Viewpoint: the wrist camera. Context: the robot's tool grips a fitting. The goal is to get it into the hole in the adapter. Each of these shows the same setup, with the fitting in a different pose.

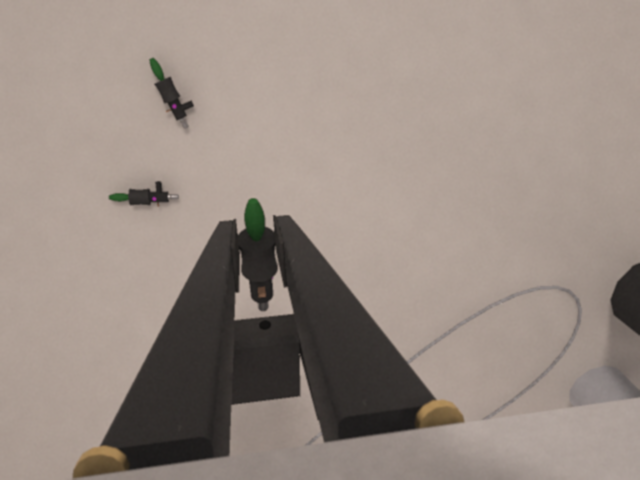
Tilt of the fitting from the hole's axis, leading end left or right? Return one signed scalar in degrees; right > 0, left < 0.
0.0
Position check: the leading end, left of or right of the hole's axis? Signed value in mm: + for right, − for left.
0.0
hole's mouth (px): [265, 325]

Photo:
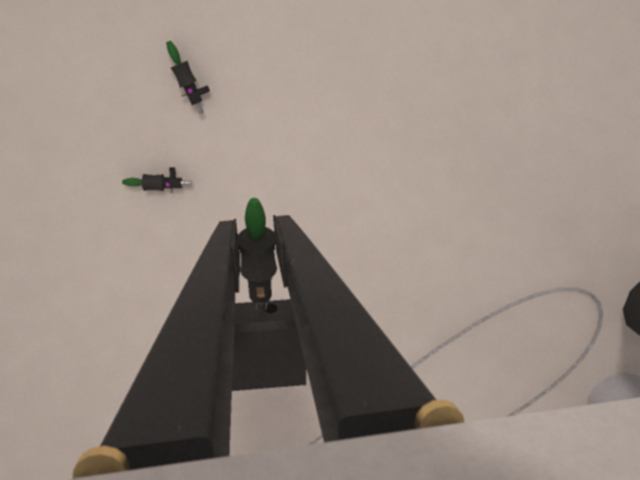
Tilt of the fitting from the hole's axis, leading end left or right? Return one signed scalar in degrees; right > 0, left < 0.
-1.2
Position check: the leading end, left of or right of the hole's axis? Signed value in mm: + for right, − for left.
-3.7
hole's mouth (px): [271, 308]

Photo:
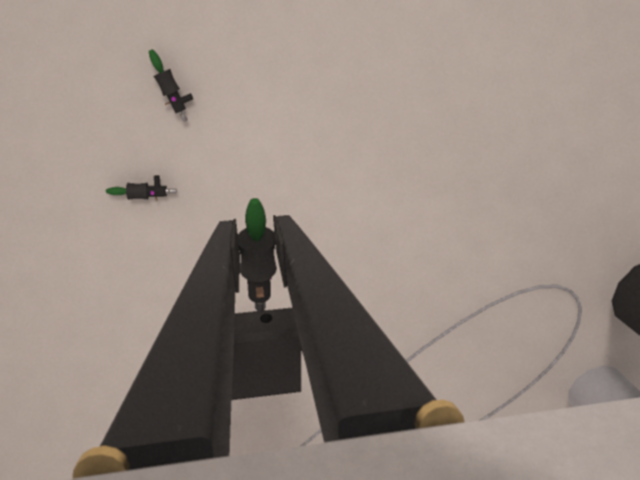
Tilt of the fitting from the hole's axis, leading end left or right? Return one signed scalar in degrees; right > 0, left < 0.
-1.3
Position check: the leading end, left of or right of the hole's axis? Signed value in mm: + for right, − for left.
-2.0
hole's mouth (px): [266, 318]
